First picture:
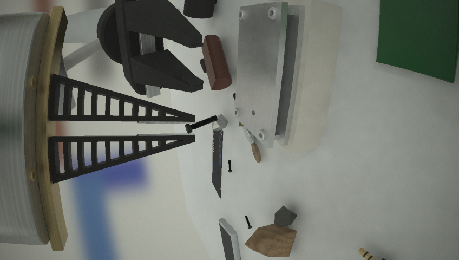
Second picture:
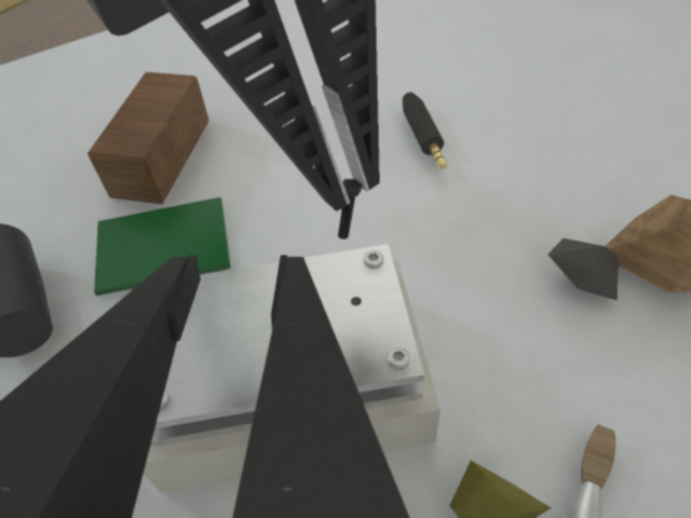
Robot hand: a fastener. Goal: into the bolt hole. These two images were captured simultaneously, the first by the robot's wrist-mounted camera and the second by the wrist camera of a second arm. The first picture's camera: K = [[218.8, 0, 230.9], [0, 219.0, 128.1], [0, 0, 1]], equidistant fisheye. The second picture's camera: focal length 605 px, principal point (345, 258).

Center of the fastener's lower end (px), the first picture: (216, 117)
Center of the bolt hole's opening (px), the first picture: (253, 112)
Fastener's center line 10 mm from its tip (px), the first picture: (198, 124)
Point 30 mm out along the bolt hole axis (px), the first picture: (202, 119)
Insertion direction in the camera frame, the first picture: [0.93, -0.13, 0.35]
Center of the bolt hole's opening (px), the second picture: (356, 301)
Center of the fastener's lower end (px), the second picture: (343, 236)
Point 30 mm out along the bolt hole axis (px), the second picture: (350, 229)
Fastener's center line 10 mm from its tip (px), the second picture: (348, 205)
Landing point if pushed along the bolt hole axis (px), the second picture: (348, 290)
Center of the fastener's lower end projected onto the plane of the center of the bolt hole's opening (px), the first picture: (257, 112)
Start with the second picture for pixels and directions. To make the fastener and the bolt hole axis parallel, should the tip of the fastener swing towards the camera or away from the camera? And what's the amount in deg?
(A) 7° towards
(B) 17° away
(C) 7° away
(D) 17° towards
C
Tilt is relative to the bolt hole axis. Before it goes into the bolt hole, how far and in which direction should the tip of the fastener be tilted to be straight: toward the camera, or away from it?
7° away from the camera
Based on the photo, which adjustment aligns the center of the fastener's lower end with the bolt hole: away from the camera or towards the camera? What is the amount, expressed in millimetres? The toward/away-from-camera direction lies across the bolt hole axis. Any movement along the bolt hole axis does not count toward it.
3.8 mm towards
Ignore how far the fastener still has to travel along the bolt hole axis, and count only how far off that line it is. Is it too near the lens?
No
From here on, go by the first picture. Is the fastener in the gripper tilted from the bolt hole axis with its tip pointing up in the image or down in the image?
Up
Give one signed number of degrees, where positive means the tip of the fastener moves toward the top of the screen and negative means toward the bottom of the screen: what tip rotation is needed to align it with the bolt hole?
-13
